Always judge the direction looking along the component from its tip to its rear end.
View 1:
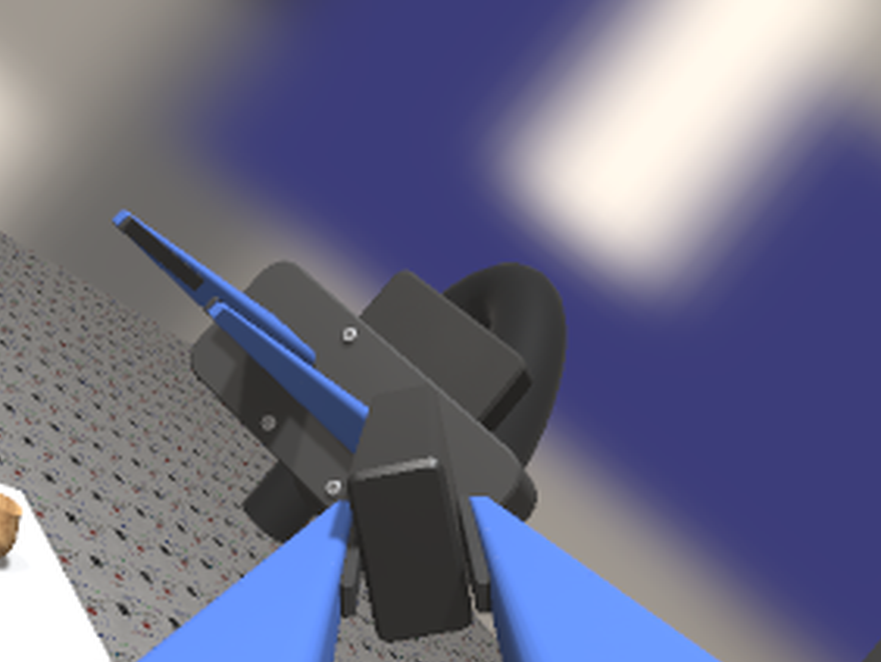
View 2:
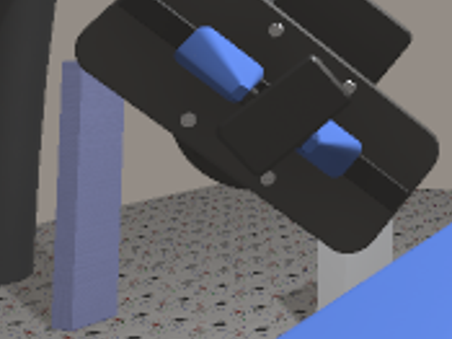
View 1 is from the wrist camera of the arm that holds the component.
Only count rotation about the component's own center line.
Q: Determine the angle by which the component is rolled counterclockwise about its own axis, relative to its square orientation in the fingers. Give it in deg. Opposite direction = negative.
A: -9

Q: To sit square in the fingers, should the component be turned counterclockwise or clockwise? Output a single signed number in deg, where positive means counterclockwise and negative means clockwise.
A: 9
